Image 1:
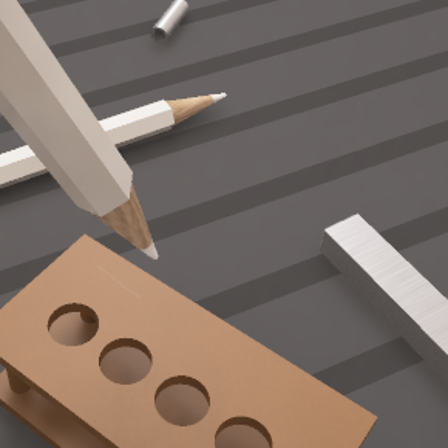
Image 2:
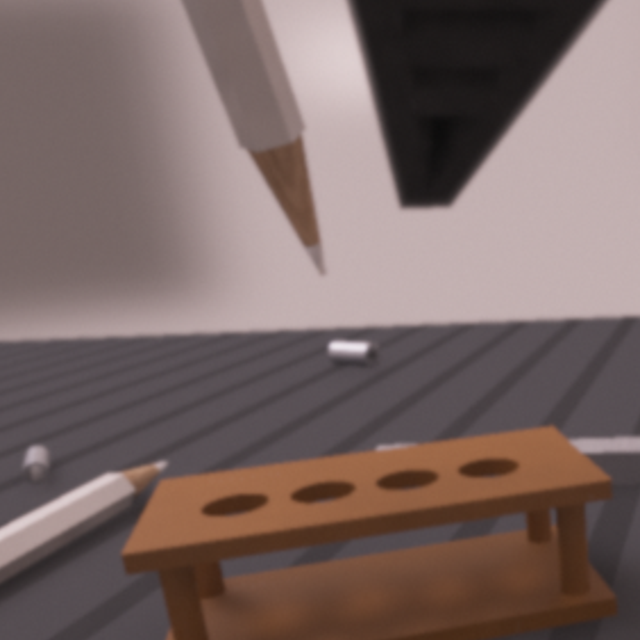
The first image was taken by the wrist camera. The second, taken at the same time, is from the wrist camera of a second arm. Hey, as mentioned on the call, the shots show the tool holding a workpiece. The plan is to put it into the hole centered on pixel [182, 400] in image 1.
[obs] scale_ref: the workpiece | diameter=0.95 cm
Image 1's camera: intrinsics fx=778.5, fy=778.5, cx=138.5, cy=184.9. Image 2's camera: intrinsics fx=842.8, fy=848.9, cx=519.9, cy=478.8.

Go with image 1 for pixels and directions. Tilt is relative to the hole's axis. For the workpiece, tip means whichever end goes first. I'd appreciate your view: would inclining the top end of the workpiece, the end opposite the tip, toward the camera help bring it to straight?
No
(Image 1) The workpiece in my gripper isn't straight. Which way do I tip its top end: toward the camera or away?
Away from the camera.
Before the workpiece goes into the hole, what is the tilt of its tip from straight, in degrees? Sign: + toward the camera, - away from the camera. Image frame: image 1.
-11°
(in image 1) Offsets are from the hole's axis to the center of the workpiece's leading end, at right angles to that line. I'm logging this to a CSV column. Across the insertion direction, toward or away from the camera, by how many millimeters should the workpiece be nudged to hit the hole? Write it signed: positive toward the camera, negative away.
7
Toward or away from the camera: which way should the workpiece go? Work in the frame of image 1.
Toward the camera
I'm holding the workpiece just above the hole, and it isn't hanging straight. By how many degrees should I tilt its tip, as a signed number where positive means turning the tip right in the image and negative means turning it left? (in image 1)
-21°
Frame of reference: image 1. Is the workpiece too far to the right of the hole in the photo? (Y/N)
N
